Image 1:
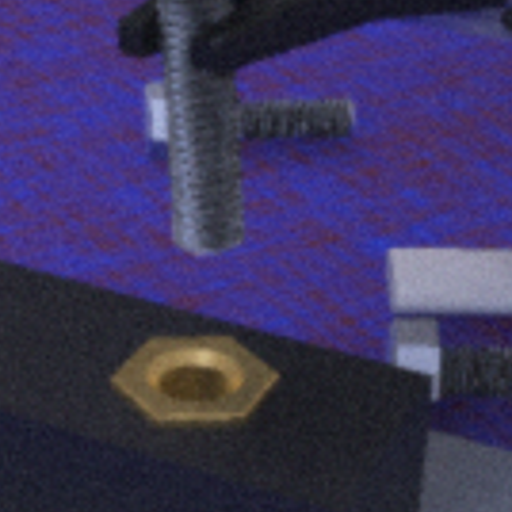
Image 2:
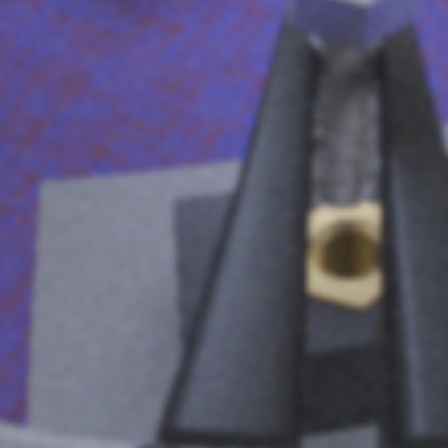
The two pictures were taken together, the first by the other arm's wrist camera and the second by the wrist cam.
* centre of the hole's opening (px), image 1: (195, 374)
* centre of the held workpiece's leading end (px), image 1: (209, 239)
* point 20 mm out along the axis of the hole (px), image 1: (197, 273)
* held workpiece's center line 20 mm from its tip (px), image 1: (202, 127)
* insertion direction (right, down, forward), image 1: [0.01, 0.92, 0.39]
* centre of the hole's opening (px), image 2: (350, 248)
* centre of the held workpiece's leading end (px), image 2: (340, 187)
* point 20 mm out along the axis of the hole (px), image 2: (344, 192)
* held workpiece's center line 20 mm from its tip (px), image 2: (344, 116)
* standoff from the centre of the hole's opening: 25 mm
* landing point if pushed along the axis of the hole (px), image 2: (348, 259)
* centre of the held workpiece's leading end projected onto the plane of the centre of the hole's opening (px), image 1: (205, 368)

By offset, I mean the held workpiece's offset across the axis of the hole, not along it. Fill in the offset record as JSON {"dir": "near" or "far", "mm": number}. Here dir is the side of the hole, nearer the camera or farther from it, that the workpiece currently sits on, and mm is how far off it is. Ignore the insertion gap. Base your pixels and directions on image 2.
{"dir": "near", "mm": 3}

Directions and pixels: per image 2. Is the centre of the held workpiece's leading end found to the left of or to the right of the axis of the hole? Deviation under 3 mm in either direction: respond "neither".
neither

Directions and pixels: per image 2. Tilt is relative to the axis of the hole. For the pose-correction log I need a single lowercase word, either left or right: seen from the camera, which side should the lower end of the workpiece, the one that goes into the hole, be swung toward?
right

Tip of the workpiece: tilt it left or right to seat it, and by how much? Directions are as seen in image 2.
Right by 5°
